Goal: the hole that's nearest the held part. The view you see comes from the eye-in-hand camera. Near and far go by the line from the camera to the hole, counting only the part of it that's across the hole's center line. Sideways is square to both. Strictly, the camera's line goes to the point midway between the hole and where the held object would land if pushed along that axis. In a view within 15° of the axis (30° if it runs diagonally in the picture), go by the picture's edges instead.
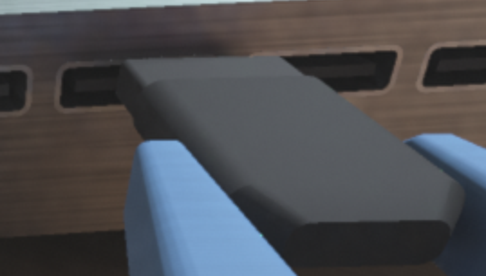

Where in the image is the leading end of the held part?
(197, 76)
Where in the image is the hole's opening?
(136, 84)
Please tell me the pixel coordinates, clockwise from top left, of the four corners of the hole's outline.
(62, 67), (216, 59), (208, 100), (58, 108)
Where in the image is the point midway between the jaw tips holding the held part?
(280, 175)
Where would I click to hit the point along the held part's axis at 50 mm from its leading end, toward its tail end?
(362, 240)
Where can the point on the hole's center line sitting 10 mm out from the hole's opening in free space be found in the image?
(161, 103)
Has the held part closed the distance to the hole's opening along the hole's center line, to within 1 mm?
no
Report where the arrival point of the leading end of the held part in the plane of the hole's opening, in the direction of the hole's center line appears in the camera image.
(184, 68)
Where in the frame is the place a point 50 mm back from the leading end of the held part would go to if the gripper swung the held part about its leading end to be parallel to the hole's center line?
(402, 215)
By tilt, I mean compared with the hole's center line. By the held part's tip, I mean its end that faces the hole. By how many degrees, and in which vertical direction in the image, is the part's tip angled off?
6° up
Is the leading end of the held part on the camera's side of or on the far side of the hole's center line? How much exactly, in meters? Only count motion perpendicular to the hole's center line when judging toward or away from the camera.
far side, 0.0054 m
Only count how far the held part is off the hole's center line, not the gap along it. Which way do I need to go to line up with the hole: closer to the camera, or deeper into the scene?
Closer to the camera.
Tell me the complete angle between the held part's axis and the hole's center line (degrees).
6 degrees
